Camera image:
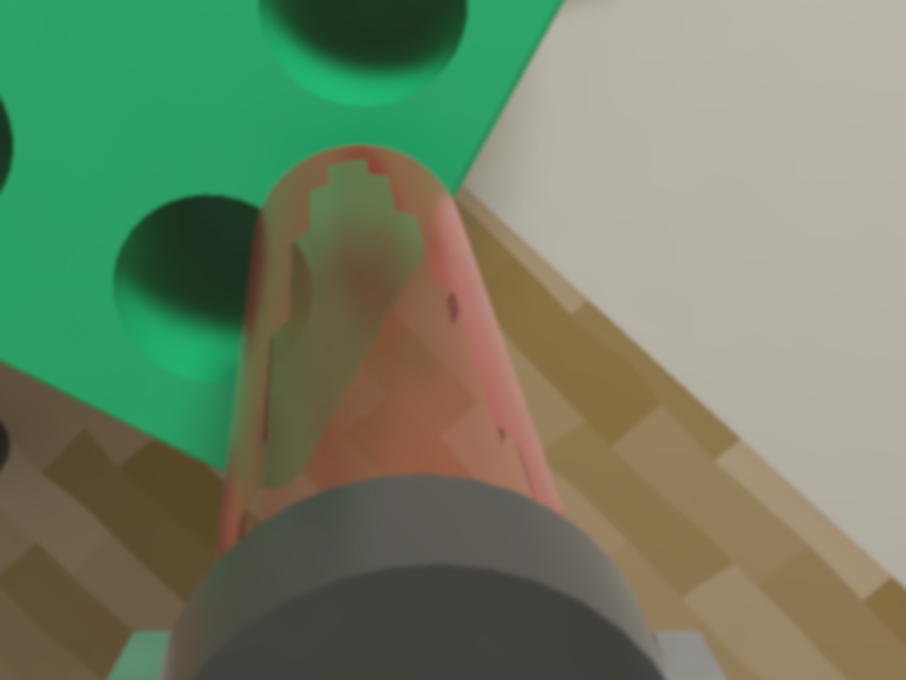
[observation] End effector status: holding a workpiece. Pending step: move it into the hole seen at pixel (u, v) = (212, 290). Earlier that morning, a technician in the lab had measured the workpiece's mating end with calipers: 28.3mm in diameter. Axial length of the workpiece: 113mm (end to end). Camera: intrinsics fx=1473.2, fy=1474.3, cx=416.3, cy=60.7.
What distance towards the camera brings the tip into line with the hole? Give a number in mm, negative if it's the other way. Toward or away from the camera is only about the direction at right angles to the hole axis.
-17.5
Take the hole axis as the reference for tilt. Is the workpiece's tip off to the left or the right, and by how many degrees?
The left, 5°
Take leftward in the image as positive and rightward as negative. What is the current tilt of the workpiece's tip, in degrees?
5°
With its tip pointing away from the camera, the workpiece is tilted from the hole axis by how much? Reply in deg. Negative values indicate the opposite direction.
5
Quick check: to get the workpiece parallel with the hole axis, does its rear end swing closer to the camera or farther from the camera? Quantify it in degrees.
farther, 5°
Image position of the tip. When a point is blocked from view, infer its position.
[358, 245]
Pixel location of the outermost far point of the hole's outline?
[181, 376]
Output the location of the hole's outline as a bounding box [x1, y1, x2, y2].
[113, 194, 311, 382]
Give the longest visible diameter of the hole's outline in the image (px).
201 px
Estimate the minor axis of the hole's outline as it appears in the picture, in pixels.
185 px
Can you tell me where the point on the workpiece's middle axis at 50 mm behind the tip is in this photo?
[375, 396]
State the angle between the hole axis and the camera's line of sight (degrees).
24°
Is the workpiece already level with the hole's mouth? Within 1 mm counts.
no
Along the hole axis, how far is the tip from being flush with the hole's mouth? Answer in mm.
9.7 mm
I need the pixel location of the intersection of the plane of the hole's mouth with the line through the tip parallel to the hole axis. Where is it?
[363, 221]
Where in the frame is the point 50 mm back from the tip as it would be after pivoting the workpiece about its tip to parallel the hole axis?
[317, 416]
